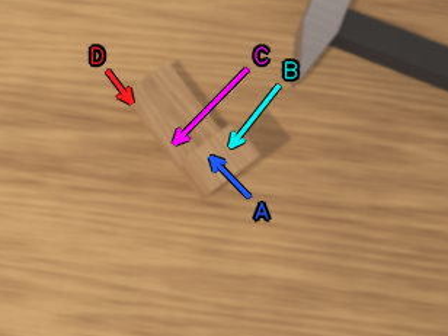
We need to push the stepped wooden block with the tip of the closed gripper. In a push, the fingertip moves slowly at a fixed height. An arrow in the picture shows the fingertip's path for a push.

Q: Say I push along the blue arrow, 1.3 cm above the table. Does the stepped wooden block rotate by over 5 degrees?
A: No
